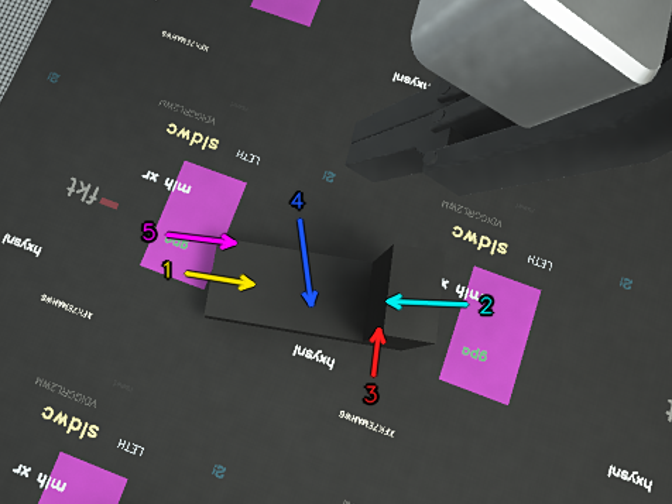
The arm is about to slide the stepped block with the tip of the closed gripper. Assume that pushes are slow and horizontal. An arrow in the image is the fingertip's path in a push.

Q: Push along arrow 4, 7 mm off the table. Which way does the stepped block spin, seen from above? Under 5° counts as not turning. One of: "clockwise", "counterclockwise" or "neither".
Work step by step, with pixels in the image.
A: The push goes from [299, 220] to [311, 304].
In the image, it goes mostly down.
The center of mass is at [345, 296]. Projected to the push's height, it's at [341, 299].
The push's line passes left of the center of mass.
Pushing down, left of the center of mass, turns it counterclockwise.
Answer: counterclockwise
